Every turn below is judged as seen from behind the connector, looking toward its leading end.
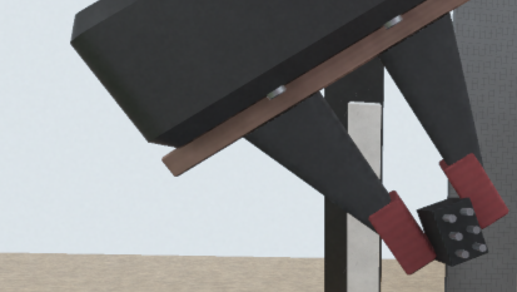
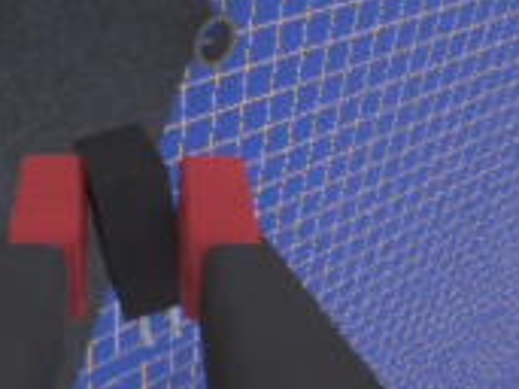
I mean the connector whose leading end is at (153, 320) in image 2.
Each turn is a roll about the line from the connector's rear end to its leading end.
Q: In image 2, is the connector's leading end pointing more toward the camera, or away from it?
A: Away

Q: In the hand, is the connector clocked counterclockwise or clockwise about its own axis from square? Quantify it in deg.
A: Counterclockwise, 13°
